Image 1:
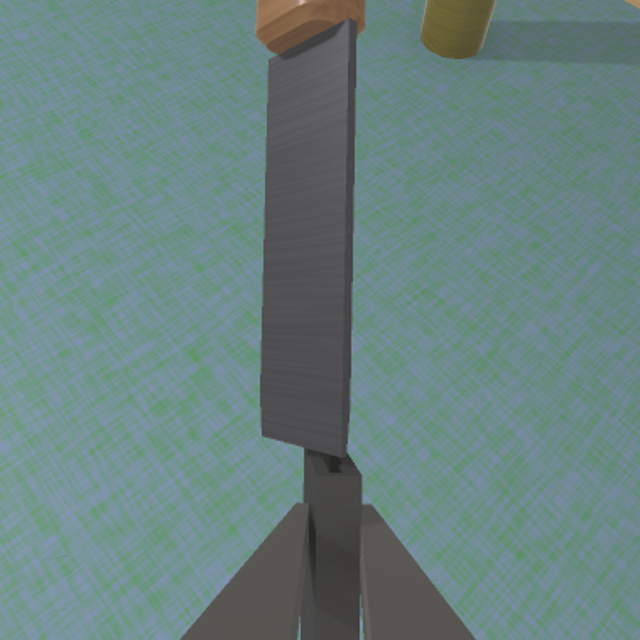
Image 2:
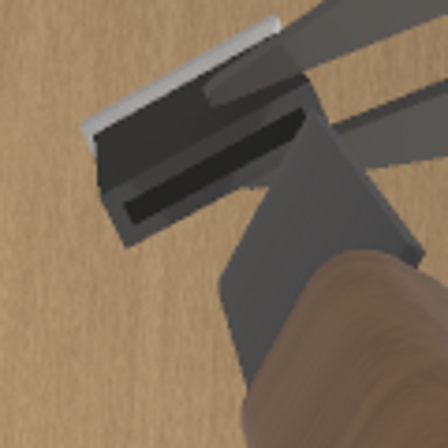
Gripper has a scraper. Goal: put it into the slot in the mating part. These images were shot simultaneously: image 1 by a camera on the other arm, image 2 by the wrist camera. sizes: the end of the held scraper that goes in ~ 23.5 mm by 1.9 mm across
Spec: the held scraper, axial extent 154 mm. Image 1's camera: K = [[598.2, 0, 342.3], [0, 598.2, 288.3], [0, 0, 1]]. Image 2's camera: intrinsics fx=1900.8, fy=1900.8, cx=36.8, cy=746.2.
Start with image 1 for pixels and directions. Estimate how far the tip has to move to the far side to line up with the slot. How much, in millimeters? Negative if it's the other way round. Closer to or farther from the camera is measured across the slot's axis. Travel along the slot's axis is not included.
4

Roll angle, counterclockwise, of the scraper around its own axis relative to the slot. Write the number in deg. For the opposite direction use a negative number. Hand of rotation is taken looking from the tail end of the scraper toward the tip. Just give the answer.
35
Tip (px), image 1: (300, 445)
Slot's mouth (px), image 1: (329, 455)
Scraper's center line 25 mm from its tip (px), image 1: (303, 307)
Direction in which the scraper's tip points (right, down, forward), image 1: [-0.02, 1.00, -0.05]
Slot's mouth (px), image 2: (216, 167)
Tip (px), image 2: (267, 197)
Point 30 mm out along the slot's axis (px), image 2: (235, 218)
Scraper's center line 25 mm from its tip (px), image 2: (288, 242)
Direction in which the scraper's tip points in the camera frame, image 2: [0.01, -0.46, 0.89]
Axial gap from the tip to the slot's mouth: 3 mm
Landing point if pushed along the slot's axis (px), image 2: (264, 193)
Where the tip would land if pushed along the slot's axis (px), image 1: (300, 461)
